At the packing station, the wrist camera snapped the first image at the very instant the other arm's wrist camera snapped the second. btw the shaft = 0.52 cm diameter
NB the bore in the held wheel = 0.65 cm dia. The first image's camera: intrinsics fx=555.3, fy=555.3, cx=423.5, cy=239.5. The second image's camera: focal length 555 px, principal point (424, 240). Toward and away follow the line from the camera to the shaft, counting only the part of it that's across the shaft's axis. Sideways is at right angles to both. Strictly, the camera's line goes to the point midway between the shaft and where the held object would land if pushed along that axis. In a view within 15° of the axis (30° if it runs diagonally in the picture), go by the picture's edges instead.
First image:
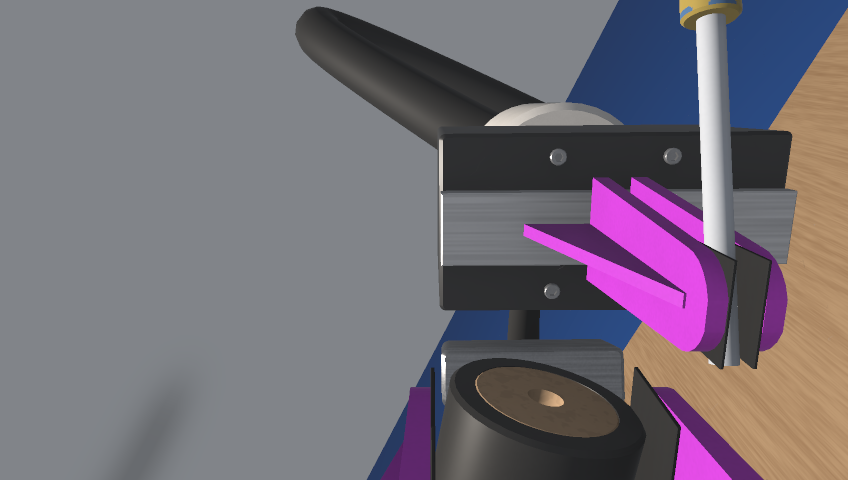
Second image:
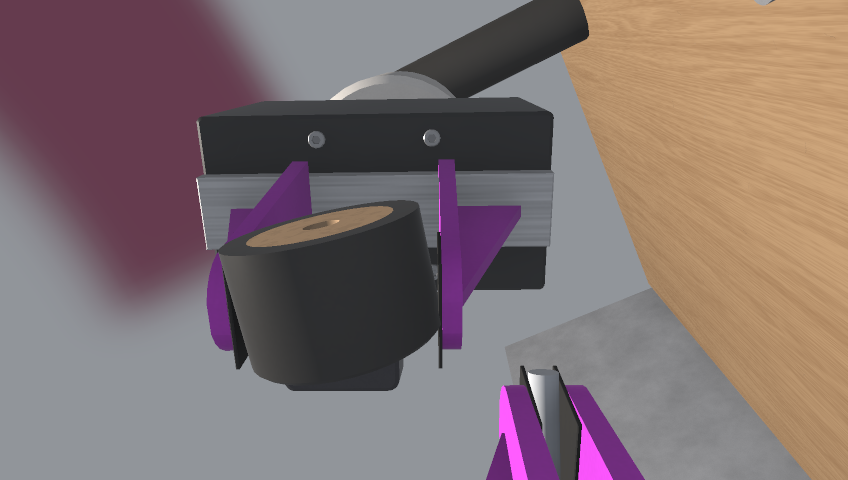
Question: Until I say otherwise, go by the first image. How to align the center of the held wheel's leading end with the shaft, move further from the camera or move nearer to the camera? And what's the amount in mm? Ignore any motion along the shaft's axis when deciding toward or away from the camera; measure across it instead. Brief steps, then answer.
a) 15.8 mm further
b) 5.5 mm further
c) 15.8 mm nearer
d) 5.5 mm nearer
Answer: The first image: leading end at (545, 397), shaft at (724, 363)
The second image: leading end at (349, 339), shaft at (543, 372)
Let g be the gap along the axis, d the offset away from the first image's camera, and s the offset to the right in the first image
s ≈ -31.0 mm
In the first image it looks 7.9 mm out along the axis: 0.99 g - 0.14 d - 0.02 s = 7.9
In the second image it looks -34.7 mm across the axis (right is positive): 0.51 d + 0.86 s = -34.7
Solving: g = 5.1 mm, d = -15.8 mm
=> a
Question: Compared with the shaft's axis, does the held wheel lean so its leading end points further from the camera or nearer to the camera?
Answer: Nearer
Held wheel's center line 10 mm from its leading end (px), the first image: (533, 447)
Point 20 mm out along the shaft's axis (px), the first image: (728, 472)
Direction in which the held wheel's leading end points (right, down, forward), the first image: [0.18, -0.97, -0.18]
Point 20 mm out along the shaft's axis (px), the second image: (541, 257)
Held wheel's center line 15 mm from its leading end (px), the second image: (330, 261)
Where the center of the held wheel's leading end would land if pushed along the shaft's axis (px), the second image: (349, 367)
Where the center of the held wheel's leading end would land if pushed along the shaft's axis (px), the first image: (545, 368)
